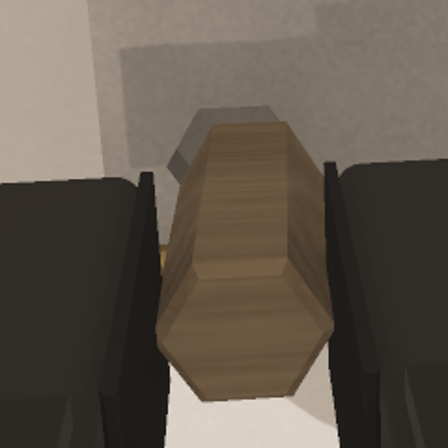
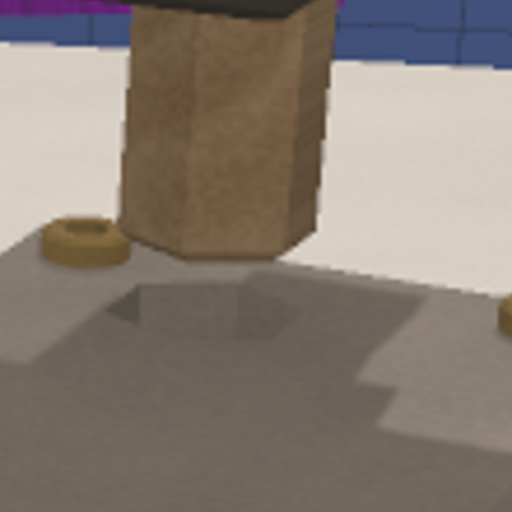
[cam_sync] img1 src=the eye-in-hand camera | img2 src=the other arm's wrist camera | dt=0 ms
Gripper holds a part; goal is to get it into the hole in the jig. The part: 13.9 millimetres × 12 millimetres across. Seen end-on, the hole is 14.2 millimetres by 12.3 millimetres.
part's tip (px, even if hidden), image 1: [252, 176]
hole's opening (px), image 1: [236, 162]
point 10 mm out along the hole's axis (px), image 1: [237, 203]
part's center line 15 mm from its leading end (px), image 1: [248, 245]
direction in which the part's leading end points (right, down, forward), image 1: [-0.14, -0.35, 0.93]
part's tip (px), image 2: [215, 241]
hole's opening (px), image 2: [204, 310]
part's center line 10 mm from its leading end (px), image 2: [226, 102]
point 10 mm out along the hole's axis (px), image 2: [214, 176]
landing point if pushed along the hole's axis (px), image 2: [209, 319]
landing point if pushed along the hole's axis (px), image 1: [251, 153]
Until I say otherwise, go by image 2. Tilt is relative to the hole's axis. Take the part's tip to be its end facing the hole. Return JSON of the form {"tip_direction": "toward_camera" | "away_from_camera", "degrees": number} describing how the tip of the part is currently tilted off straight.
{"tip_direction": "toward_camera", "degrees": 2.1}
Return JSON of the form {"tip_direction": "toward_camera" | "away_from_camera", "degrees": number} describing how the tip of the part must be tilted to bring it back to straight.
{"tip_direction": "away_from_camera", "degrees": 2.1}
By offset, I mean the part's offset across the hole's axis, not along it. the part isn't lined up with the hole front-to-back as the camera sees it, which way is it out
forward, toward the camera
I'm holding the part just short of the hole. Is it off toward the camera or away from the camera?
It's off toward the camera.
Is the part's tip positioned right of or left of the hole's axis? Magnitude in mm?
0.4 mm right
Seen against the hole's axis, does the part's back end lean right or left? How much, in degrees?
0.6° right
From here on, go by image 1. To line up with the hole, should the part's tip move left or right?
left
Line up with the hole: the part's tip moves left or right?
left
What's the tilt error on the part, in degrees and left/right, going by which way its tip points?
2.2° right
